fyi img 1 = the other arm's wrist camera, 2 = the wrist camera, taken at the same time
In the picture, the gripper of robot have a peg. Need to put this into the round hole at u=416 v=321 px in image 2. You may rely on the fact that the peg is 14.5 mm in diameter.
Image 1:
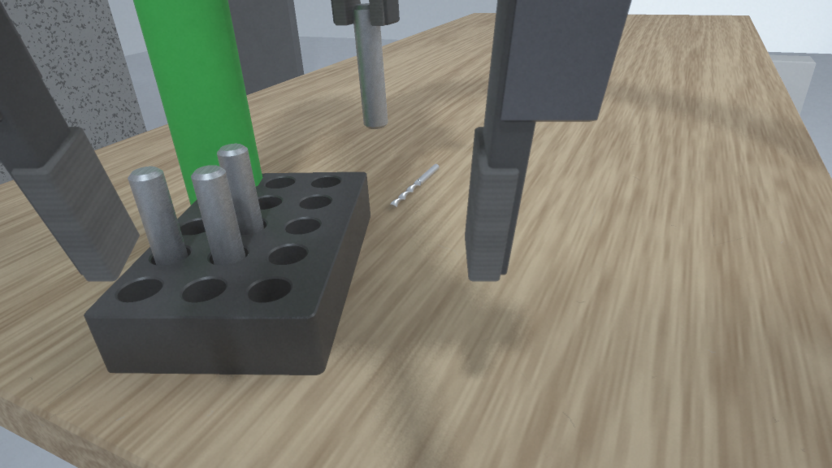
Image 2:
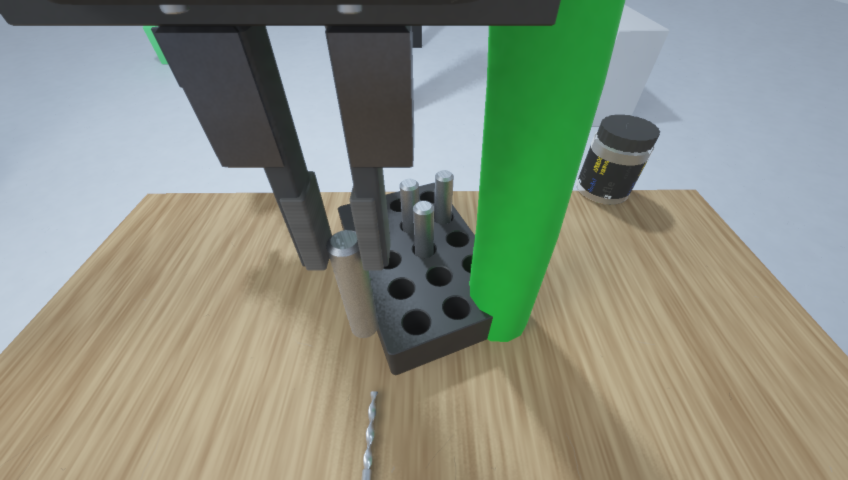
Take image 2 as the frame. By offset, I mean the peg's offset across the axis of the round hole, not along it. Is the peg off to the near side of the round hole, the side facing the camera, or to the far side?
near

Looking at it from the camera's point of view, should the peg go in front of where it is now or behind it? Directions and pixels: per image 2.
behind

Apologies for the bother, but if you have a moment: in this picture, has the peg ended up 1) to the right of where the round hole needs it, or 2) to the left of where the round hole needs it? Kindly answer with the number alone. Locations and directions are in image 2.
2

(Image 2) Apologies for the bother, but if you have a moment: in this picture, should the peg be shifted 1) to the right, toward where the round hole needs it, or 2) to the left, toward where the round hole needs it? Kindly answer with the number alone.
1
